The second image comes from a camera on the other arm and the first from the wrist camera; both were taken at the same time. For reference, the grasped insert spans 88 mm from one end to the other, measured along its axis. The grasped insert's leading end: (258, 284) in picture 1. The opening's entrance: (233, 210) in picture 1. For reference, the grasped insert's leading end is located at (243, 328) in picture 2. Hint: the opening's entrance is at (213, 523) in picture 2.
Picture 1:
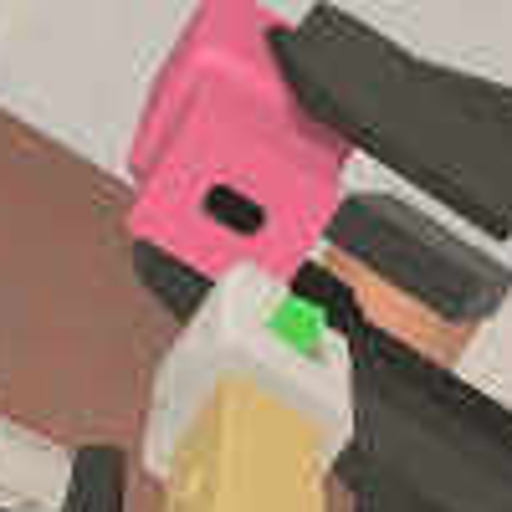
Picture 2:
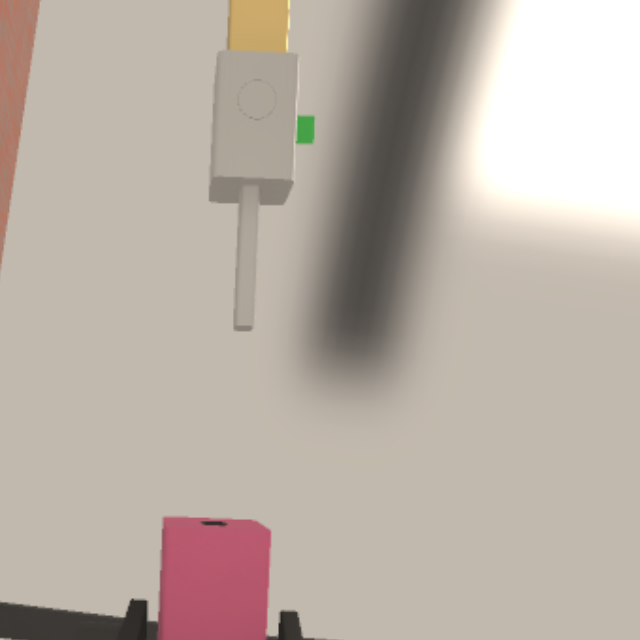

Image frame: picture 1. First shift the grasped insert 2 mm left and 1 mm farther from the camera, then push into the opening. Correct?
No. Turn the grasped insert 2° counterclockwise, as seen from its tail end. Then make that move, and push it straight in.
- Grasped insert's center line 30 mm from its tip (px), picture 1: (246, 449)
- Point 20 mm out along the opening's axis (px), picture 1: (224, 288)
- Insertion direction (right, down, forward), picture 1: [0.06, -0.18, 0.98]
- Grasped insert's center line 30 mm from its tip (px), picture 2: (255, 63)
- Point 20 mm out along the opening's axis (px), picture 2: (221, 349)
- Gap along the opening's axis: 22 mm
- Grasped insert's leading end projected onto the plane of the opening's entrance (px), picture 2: (234, 525)
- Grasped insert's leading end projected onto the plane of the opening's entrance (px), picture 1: (264, 197)
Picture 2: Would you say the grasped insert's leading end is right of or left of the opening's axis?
Right
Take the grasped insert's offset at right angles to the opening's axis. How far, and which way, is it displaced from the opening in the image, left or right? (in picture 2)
2 mm right
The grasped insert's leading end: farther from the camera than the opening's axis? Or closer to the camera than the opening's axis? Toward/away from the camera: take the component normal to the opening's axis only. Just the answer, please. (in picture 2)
Closer
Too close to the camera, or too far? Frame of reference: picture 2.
Too close.
